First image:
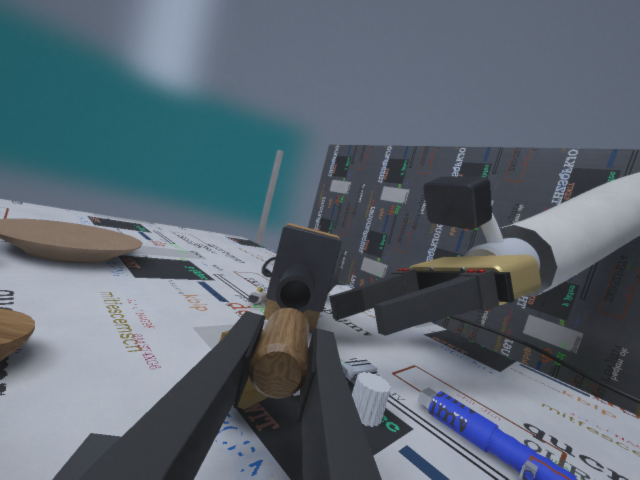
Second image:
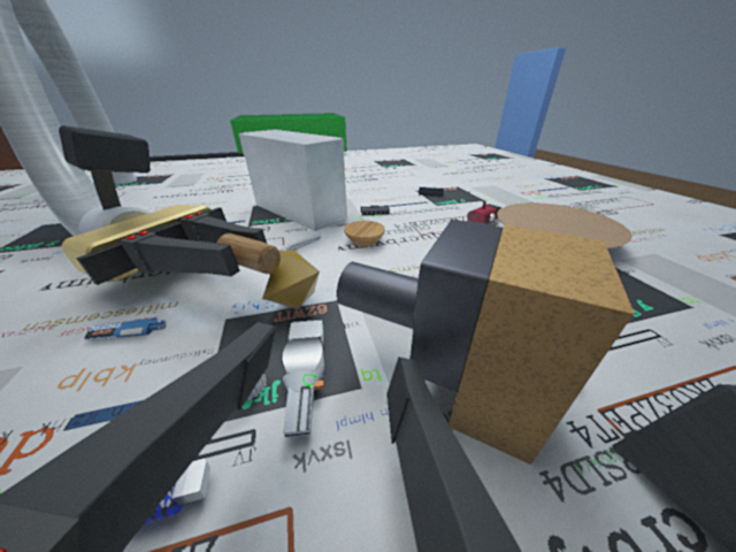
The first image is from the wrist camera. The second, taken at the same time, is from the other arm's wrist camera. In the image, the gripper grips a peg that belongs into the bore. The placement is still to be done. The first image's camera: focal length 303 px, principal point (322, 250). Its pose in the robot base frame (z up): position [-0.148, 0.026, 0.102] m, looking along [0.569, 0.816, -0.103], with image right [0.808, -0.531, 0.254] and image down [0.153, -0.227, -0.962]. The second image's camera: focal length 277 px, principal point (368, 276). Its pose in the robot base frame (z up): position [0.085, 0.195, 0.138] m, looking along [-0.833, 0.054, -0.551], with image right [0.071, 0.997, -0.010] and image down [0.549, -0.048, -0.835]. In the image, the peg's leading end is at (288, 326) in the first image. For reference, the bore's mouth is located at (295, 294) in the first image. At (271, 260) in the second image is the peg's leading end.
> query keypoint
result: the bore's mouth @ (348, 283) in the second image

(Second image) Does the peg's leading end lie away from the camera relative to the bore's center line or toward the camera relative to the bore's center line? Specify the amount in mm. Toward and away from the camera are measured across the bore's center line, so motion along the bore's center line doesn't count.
0 mm

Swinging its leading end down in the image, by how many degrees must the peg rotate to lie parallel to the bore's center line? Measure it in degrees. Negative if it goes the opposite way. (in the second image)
0

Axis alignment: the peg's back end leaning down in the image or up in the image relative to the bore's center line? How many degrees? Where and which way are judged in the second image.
0°

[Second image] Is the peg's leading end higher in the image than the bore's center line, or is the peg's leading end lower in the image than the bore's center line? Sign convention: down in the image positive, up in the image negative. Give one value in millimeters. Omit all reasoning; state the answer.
0
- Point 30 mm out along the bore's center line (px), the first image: (292, 308)
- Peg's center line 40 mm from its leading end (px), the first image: (278, 369)
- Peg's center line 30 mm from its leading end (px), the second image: (239, 250)
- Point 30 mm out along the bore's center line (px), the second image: (306, 271)
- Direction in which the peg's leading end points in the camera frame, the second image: [0.89, 0.25, -0.39]
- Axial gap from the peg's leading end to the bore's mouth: 58 mm
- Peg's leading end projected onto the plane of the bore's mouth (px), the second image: (348, 283)
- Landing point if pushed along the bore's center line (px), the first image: (295, 294)
